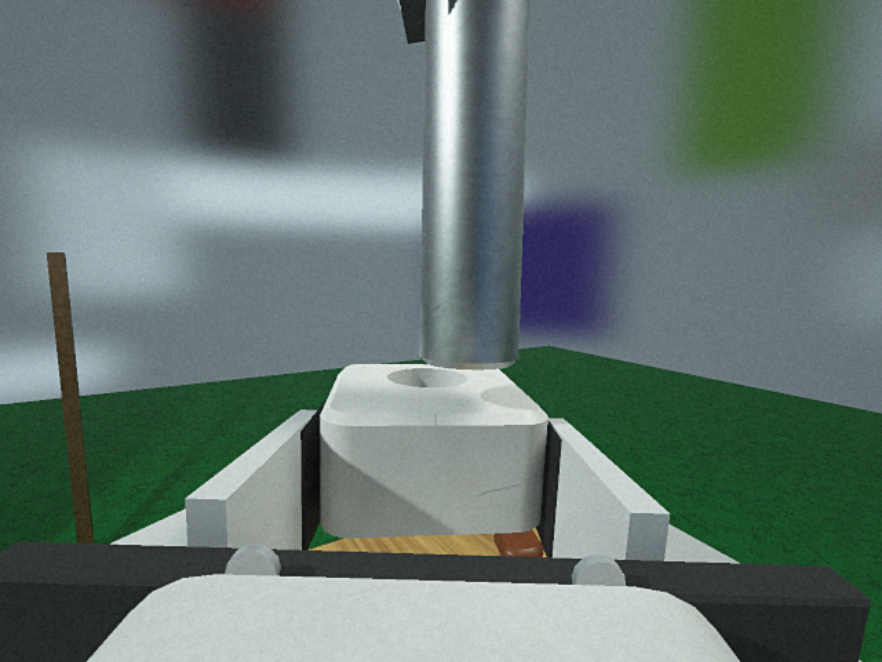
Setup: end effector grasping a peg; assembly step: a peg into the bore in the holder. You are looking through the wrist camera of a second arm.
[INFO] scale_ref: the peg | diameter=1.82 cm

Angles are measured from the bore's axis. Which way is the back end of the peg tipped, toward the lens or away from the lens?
Away from the lens
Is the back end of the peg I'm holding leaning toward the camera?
No.
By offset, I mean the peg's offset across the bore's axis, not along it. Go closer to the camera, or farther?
Farther.
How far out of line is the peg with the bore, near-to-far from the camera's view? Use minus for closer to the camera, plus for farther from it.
-19.3 mm
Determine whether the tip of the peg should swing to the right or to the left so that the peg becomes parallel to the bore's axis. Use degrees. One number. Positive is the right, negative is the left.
-1
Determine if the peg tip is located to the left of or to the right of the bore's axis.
right
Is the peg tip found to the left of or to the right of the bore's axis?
right
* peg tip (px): (468, 363)
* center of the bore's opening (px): (427, 377)
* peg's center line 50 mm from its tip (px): (475, 83)
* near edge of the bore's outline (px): (425, 387)
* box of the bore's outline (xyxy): [387, 368, 468, 387]
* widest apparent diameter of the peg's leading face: 84 px
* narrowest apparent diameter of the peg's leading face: 12 px
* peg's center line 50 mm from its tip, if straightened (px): (481, 75)
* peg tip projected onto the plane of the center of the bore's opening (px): (466, 403)
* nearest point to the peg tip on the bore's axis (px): (428, 344)
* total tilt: 4 degrees
